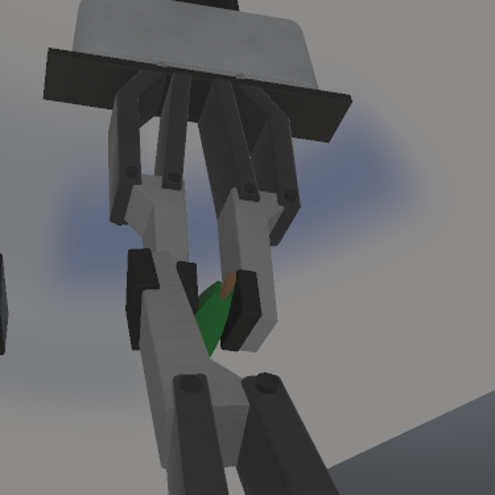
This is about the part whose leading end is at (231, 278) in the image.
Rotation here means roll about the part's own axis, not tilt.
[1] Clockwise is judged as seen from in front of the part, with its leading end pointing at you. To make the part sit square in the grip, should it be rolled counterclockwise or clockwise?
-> counterclockwise
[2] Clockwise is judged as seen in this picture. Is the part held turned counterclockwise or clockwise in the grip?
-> clockwise
